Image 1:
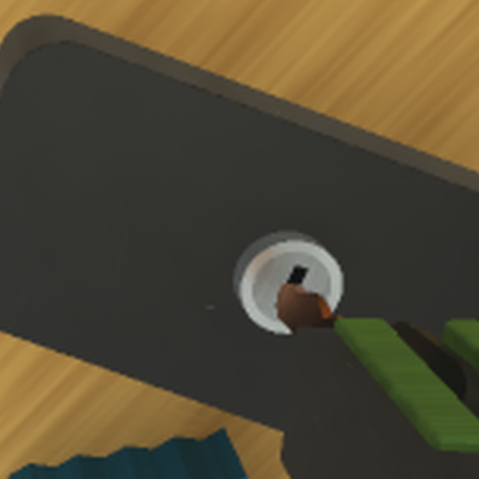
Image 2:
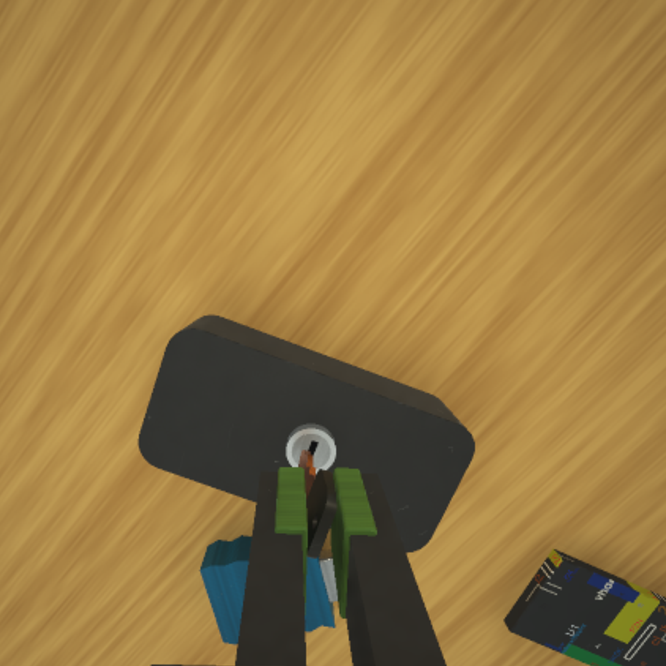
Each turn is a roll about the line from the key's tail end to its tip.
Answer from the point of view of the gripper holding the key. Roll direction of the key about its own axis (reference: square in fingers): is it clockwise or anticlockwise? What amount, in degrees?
clockwise, 18.1 degrees

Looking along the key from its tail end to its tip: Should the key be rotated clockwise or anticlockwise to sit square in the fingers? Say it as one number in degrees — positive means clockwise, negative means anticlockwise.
-18.1
